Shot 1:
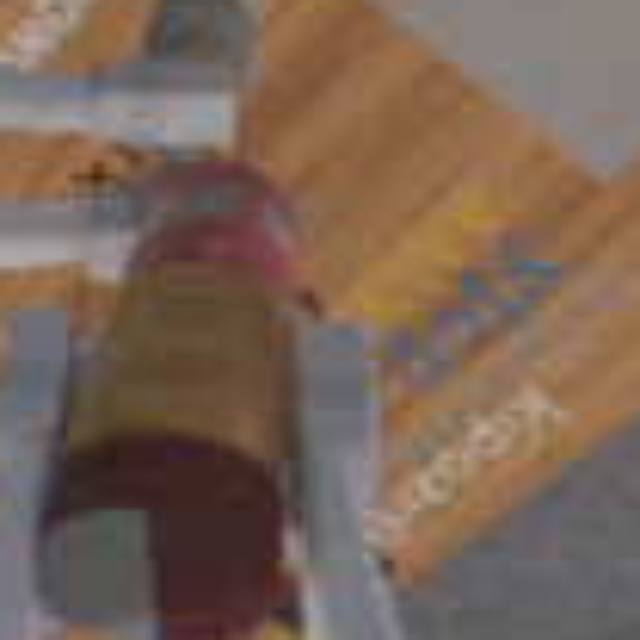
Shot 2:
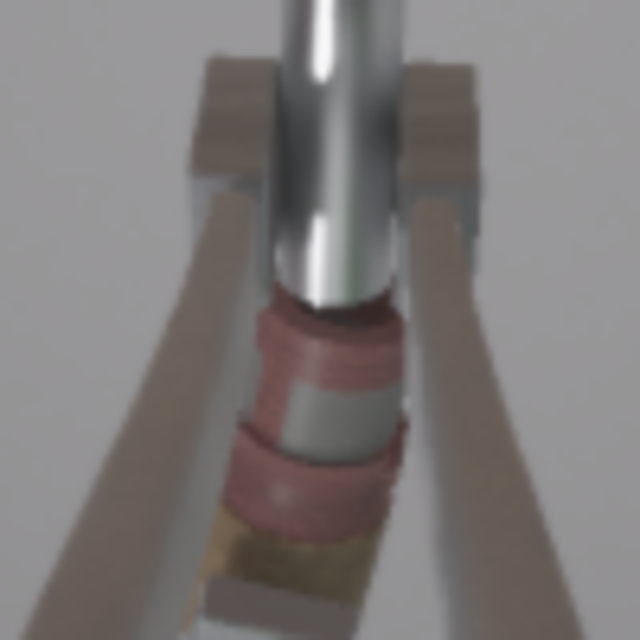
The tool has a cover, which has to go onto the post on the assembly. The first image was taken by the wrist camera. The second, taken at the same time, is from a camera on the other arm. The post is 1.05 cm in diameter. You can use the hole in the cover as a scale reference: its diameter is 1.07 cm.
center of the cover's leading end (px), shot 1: (223,223)
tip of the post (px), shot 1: (179,205)
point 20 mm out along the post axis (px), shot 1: (170,275)
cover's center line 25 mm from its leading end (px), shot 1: (197,351)
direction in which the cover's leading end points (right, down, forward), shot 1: [0.11, -0.44, 0.89]
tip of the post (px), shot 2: (334,270)
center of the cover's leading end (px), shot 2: (344,296)
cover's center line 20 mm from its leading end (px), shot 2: (309,452)
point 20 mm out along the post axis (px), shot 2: (329,430)
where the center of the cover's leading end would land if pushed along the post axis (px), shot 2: (346,239)
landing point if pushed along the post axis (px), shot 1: (224,201)
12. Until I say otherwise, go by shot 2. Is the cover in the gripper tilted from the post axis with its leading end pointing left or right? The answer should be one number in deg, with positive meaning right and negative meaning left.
9
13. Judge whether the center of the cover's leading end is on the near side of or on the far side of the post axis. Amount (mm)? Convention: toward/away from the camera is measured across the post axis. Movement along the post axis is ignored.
5.1 mm to the far side
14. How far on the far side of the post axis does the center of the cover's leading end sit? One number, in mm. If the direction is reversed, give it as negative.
5.1
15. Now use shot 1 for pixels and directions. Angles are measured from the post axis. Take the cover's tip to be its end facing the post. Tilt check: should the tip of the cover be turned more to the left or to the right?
left
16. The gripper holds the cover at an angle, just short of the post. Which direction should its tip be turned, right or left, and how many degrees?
Left, 4 degrees
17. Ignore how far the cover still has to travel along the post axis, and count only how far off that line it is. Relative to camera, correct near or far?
Far
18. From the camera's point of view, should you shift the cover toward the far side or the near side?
The far side
